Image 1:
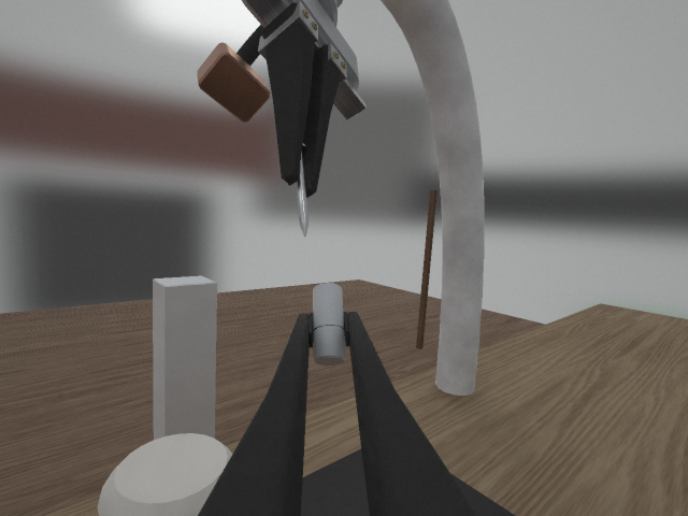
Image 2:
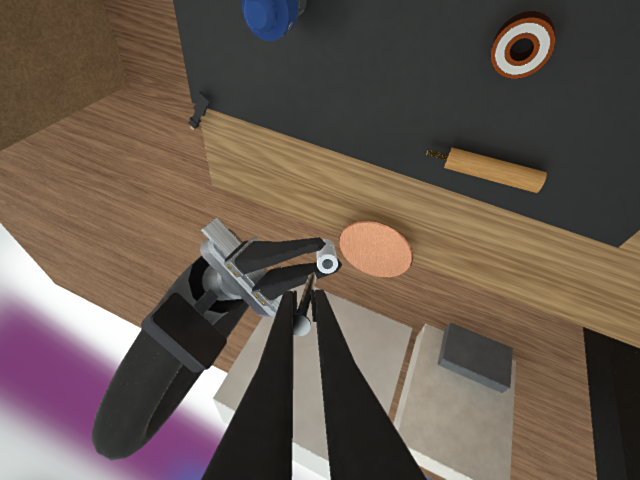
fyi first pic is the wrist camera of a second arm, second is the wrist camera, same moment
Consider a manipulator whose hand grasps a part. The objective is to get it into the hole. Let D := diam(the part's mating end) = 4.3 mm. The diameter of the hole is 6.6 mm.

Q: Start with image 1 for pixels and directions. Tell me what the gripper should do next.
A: Swing the part's tail end 4° to the right and 6° further from the camera, pivoting on its leading end. Shift the part 9.4 mm to the right and 3.2 mm further from the camera. Then push it straight in.
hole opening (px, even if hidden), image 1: (327, 289)
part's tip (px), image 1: (305, 236)
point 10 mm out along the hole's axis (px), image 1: (326, 268)
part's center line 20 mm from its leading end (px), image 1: (301, 199)
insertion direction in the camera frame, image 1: [0.04, 0.87, -0.50]
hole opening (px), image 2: (327, 264)
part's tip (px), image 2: (313, 272)
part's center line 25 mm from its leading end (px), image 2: (307, 294)
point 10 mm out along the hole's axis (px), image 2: (328, 270)
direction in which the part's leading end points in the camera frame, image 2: [0.12, -0.32, 0.94]
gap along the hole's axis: 25.2 mm
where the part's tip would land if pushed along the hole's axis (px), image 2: (313, 256)
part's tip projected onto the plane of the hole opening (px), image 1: (305, 286)

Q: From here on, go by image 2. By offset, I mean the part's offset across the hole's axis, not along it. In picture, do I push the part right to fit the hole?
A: Yes

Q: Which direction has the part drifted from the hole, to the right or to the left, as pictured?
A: It has drifted to the left.
